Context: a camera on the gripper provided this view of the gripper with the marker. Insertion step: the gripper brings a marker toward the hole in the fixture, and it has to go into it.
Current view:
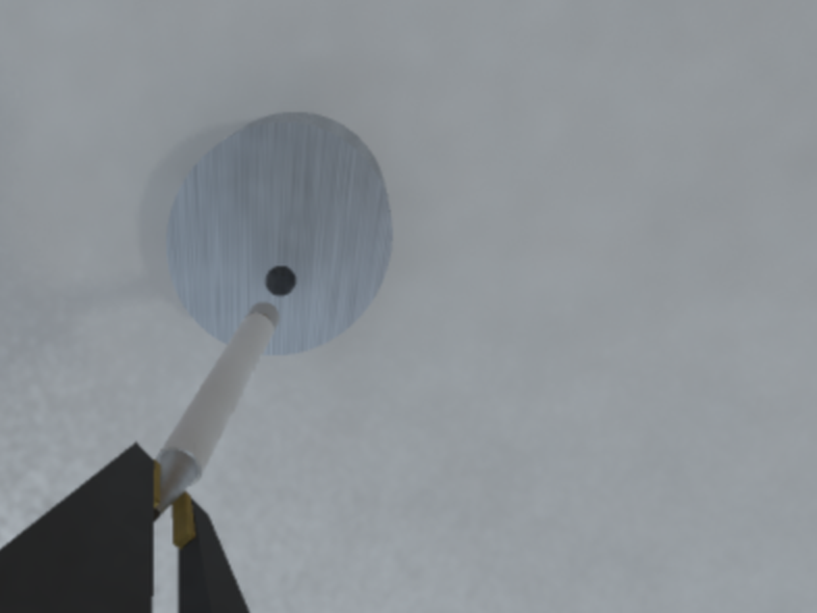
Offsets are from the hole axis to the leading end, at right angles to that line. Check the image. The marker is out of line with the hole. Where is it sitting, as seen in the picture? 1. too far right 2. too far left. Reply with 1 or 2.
2
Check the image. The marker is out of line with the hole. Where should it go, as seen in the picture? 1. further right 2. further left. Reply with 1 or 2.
1
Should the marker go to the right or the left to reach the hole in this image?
The right
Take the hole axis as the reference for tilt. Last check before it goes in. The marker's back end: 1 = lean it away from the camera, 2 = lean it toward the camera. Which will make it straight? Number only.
2
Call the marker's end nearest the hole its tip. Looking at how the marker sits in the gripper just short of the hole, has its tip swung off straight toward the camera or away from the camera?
Its tip has swung 2.0° toward the camera.
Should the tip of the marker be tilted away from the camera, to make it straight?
Yes
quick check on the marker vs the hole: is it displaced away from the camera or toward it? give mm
away from the camera, 4.4 mm
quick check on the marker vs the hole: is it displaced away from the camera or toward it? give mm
away from the camera, 4.4 mm
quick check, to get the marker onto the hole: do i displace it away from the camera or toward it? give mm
toward the camera, 4.4 mm
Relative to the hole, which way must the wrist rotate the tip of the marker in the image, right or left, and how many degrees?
Left, 4.4 degrees
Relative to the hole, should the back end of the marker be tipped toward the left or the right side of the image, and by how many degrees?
Toward the right side, 4.4 degrees
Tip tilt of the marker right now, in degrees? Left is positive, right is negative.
-4.4°
